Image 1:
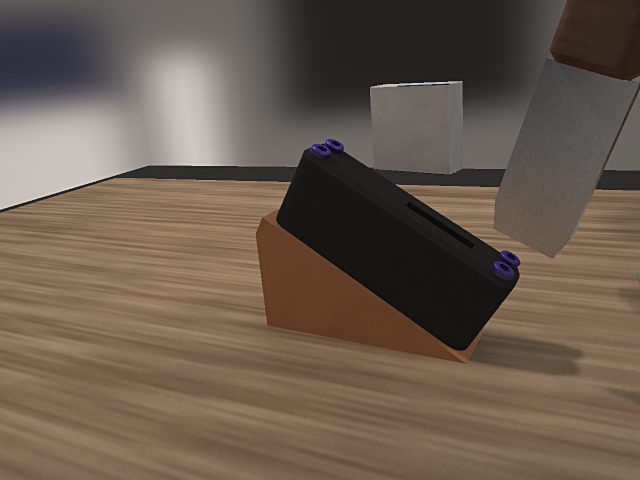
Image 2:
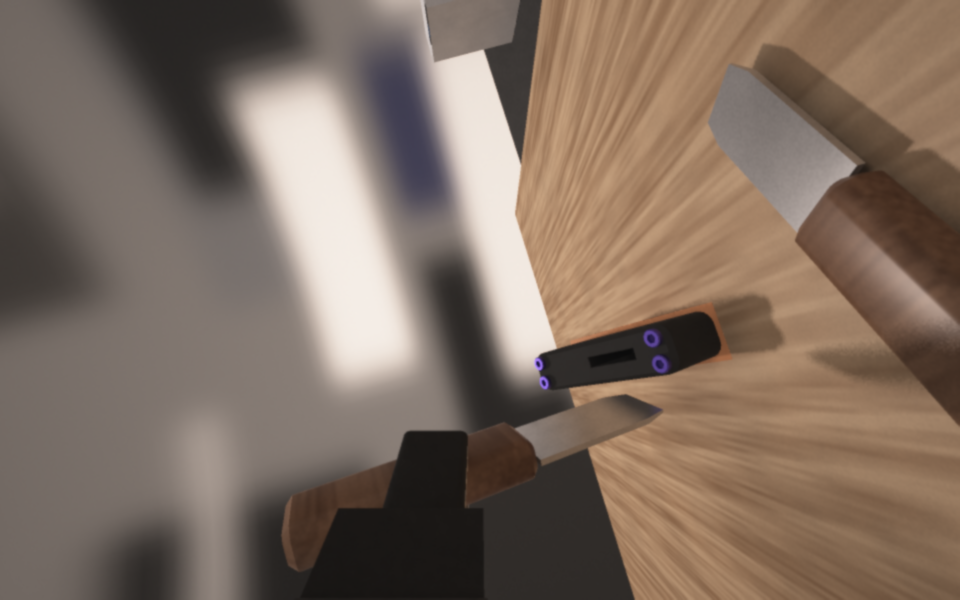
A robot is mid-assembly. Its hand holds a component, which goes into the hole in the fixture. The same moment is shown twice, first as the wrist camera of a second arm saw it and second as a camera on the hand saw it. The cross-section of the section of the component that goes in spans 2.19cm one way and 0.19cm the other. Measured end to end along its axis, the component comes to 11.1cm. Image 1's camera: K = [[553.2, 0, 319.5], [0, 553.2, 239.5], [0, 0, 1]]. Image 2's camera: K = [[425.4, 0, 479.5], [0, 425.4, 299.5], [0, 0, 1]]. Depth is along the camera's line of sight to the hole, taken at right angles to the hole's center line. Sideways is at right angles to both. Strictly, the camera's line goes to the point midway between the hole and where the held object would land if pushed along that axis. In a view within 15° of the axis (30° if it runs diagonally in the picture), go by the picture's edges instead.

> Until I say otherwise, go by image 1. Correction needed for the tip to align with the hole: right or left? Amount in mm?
Left, 22.0 mm
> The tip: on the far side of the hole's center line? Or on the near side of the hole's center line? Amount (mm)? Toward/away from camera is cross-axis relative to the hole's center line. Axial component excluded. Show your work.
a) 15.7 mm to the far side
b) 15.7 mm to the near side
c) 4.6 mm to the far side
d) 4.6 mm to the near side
Image 1: tip at (522, 242), hole at (439, 224)
Image 2: tip at (643, 402), hole at (610, 358)
Let g be the gap along the axis, d the offset away from image 1's camera, and s the offset to the right in image 1
s ≈ 22.0 mm
In image 1 it looks 6.8 mm out along the axis: 0.91 g + 0.41 d - 0.03 s = 6.8
In image 2 it looks 17.0 mm across the axis (down is positive): -1.0 d + 0.06 s = 17.0
Solving: g = 15.3 mm, d = -15.7 mm
Final answer: b
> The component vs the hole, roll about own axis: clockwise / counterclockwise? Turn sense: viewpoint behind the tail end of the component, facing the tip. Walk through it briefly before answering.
Across its tip, its midline runs from (494, 228) to (552, 258)
Matched to the hole, that would run from (490, 230) to (555, 255)
So it's rolled about 17° clockwise
Final answer: Clockwise
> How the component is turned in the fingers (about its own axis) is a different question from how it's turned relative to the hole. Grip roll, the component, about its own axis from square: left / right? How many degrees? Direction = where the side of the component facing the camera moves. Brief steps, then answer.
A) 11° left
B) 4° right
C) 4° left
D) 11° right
Across its tip, its midline runs from (494, 228) to (552, 258)
Square in the fingers, that would run from (497, 227) to (549, 259)
So it's rolled about 11° right
Final answer: D
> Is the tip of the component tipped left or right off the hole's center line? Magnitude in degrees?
Right, 13°
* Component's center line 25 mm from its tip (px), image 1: (558, 153)
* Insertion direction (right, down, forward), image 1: [-0.37, 0.77, 0.52]
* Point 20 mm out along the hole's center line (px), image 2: (574, 370)
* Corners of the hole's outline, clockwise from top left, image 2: (587, 357), (632, 348), (636, 359), (591, 367)
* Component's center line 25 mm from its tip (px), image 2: (580, 426)
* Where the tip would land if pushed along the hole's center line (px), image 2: (671, 390)
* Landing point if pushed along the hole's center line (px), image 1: (491, 284)
